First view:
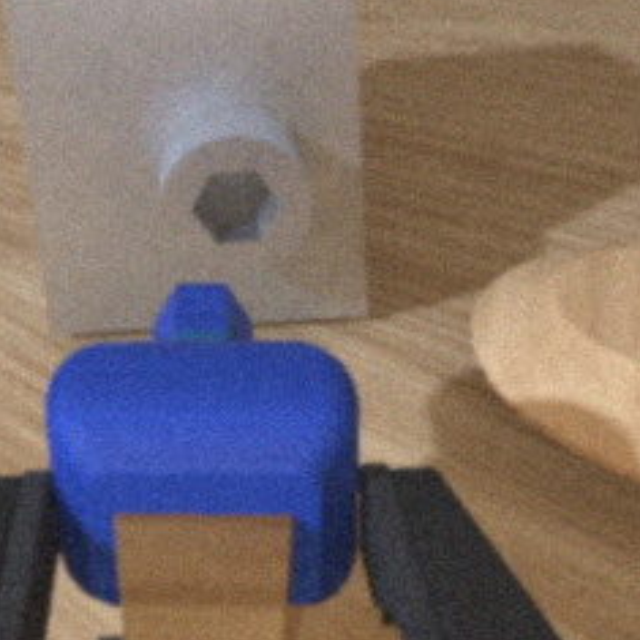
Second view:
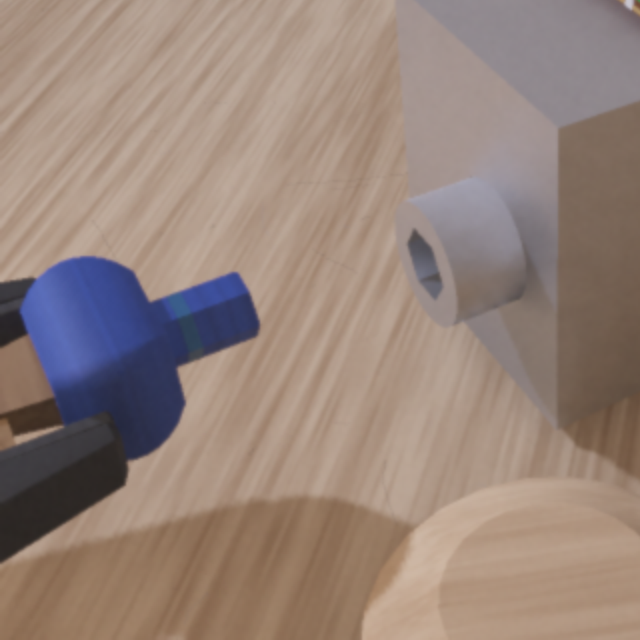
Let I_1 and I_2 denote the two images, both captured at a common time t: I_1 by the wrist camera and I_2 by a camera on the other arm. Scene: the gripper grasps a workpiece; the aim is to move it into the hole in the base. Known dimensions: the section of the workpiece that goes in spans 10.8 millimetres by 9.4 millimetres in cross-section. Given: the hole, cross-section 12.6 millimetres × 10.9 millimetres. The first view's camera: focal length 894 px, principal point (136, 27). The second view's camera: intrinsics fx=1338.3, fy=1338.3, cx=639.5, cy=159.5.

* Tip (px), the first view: (202, 317)
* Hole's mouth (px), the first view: (235, 207)
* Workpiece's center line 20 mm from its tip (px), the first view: (203, 452)
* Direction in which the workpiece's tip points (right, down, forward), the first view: [0.07, -0.30, 0.95]
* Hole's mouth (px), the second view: (424, 264)
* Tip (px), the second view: (248, 303)
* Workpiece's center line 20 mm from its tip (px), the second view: (114, 353)
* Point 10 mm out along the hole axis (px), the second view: (367, 286)
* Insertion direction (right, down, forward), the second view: [0.82, -0.30, 0.49]
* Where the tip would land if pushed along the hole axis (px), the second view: (409, 244)
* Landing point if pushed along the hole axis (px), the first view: (198, 206)
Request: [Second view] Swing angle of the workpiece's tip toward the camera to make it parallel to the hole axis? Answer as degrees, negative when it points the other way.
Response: -2
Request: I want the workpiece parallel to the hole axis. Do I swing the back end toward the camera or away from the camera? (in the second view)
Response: Toward
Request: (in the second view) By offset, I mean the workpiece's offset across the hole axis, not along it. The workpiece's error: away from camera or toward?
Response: Away from the camera.
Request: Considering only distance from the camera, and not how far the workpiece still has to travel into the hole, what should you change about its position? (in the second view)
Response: Move it closer to the camera
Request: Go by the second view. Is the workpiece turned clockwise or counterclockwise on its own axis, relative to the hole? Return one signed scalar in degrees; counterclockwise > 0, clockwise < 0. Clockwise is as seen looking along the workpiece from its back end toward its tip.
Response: -2
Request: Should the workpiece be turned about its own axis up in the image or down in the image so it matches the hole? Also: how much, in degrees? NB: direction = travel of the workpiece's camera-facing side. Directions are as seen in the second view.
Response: 2 degrees up
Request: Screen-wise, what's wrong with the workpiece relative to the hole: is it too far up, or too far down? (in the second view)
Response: It's too far up on the screen.
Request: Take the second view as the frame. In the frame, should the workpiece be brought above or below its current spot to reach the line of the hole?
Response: Below
